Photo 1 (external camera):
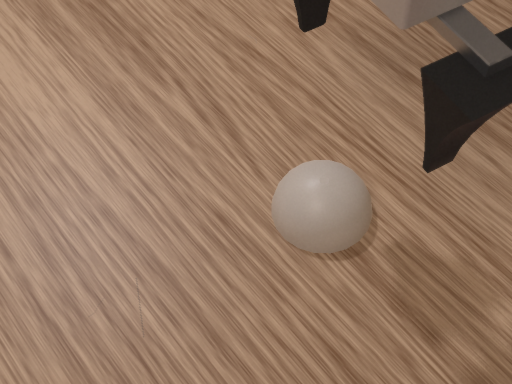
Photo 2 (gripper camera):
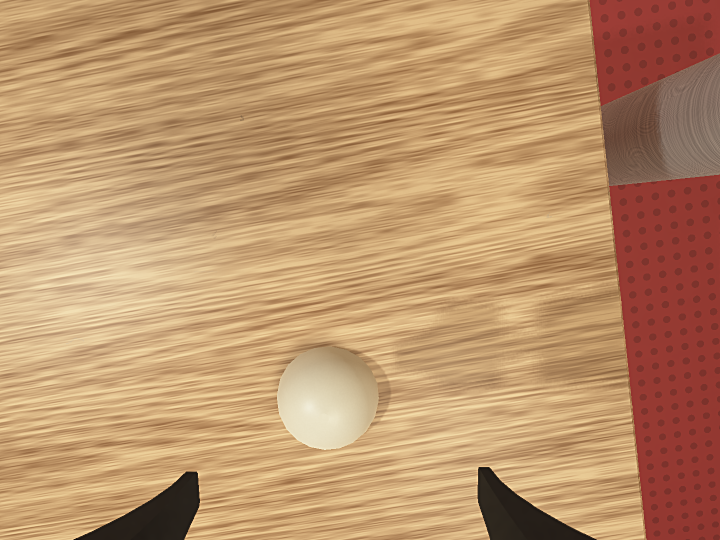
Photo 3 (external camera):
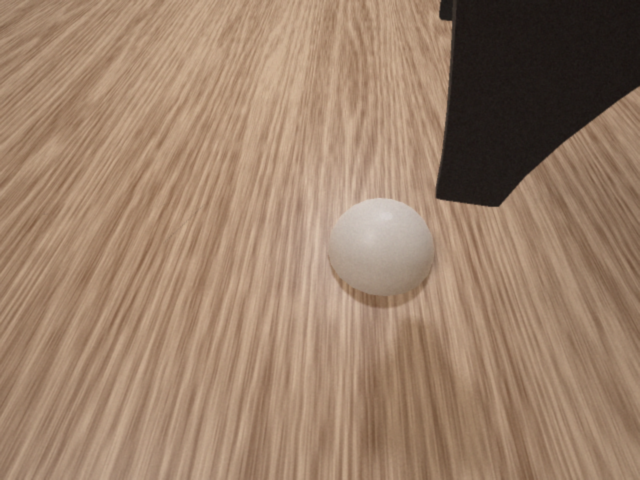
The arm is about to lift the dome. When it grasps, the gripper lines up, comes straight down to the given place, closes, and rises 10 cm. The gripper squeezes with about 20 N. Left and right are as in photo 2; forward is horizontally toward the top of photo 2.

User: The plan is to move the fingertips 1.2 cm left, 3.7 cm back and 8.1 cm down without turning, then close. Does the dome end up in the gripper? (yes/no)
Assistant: no

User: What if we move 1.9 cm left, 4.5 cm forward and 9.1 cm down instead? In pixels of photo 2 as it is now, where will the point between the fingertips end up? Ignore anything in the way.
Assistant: [310, 292]

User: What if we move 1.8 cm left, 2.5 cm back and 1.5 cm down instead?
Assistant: [289, 526]

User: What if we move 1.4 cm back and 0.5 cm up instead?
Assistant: [337, 537]

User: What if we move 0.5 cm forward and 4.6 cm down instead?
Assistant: [343, 408]

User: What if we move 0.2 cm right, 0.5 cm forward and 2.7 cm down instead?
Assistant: [347, 428]

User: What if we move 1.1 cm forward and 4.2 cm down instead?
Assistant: [343, 396]
